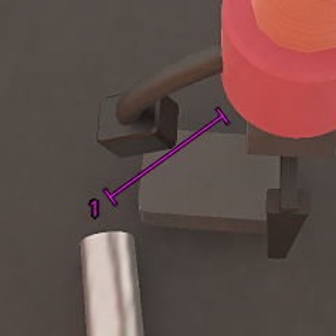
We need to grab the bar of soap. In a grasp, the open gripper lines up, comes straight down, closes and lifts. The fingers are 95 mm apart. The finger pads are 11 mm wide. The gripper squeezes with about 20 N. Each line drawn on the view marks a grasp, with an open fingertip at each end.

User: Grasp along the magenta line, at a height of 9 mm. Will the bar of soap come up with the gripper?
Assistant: No
